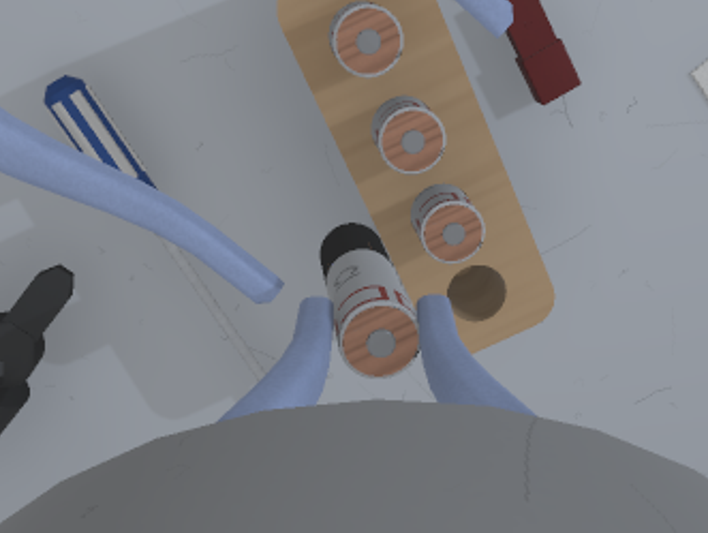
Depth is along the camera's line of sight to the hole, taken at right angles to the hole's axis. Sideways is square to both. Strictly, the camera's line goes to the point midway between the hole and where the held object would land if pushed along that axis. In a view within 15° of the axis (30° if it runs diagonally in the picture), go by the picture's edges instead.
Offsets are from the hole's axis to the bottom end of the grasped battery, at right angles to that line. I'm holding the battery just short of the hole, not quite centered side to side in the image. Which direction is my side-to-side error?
Leftward.
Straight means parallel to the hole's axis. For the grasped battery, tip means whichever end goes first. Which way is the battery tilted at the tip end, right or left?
Left
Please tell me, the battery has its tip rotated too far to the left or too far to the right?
Too far to the left.
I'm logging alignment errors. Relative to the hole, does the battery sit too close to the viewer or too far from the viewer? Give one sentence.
It sits too close to the viewer.
